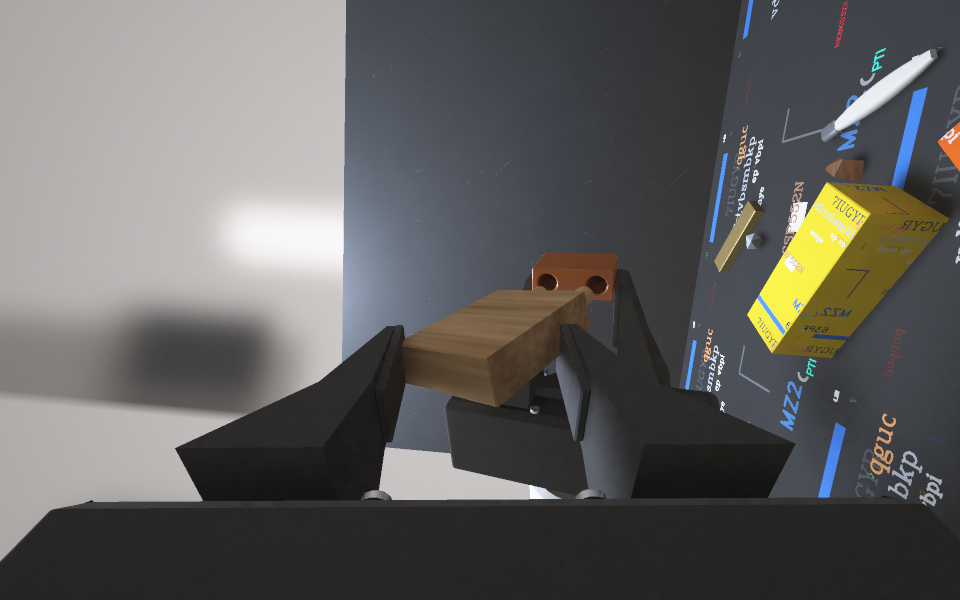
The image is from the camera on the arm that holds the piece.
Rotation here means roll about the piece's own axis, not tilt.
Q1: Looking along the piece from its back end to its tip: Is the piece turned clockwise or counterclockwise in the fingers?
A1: Counterclockwise
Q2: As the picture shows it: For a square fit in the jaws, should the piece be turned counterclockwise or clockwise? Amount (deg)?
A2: Clockwise, 14°
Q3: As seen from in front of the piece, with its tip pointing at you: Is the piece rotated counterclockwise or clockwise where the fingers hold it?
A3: Clockwise
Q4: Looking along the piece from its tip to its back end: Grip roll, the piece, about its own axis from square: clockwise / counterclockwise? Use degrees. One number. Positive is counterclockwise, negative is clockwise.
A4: -14
